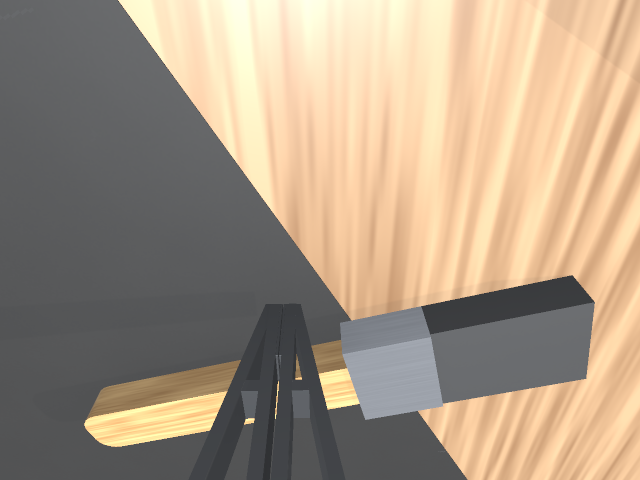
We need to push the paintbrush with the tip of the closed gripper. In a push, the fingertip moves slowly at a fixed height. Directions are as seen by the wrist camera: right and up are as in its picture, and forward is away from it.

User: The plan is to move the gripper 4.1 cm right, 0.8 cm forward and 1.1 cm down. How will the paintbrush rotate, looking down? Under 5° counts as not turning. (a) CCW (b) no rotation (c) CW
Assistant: c

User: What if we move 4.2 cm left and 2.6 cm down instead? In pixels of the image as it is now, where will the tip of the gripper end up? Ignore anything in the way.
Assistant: [140, 405]

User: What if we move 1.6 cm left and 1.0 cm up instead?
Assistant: [229, 280]
